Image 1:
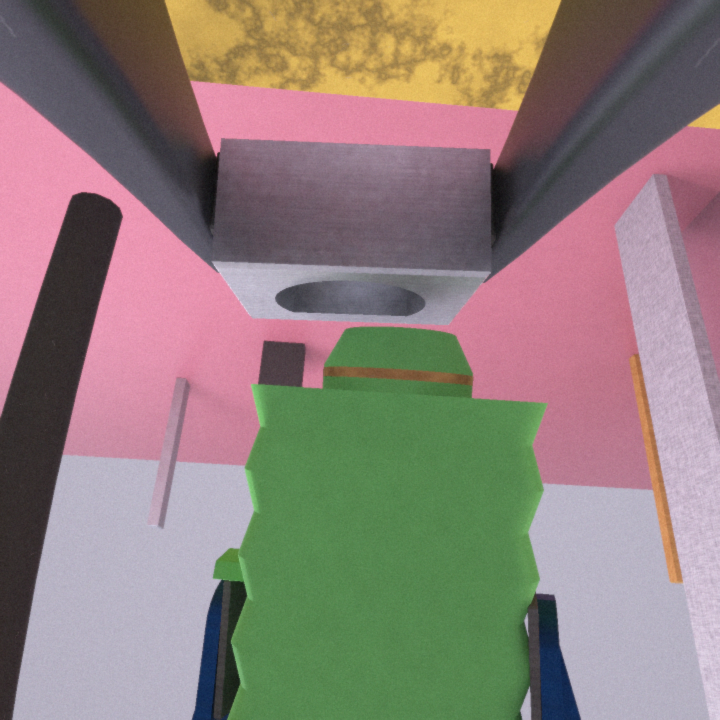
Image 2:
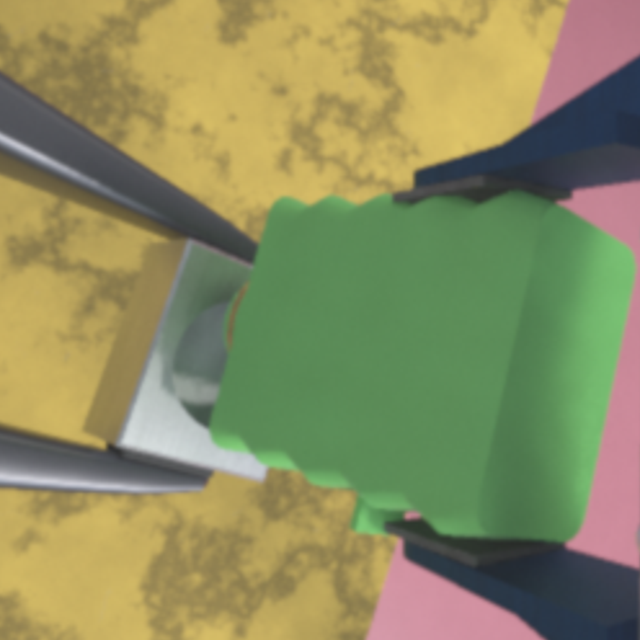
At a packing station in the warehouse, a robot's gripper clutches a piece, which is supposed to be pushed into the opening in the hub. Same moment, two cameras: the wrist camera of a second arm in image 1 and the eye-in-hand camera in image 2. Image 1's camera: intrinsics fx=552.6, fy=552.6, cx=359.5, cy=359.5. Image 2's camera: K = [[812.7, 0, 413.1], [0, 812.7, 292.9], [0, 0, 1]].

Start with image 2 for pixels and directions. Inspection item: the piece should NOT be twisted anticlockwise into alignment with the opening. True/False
True

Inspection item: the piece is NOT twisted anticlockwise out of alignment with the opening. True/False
False

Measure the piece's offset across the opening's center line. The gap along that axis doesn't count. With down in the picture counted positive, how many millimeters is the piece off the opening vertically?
-9.3 mm

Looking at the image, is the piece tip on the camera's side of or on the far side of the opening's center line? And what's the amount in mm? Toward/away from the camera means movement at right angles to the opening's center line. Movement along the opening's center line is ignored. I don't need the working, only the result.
Far side, 3.1 mm

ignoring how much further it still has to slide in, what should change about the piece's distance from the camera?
make it closer

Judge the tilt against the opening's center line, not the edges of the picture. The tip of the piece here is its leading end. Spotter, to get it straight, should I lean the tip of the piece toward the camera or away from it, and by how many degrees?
Away from the camera, 5.7°

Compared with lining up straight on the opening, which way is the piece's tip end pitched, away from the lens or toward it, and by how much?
Toward the lens, 5.7°
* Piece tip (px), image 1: (400, 333)
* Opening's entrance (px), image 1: (350, 303)
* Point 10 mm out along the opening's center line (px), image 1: (348, 355)
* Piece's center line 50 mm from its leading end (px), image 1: (383, 599)
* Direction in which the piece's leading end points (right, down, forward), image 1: [0.06, -1.00, 0.06]
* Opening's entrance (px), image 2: (236, 367)
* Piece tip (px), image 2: (266, 327)
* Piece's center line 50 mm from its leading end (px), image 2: (434, 355)
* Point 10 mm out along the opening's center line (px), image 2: (258, 370)
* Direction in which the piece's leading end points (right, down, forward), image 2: [-0.70, -0.07, 0.71]
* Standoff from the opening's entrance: 5.3 mm
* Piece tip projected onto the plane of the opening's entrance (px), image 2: (254, 326)
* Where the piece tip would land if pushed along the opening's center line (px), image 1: (400, 307)

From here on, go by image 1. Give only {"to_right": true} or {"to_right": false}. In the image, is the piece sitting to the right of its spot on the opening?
{"to_right": true}
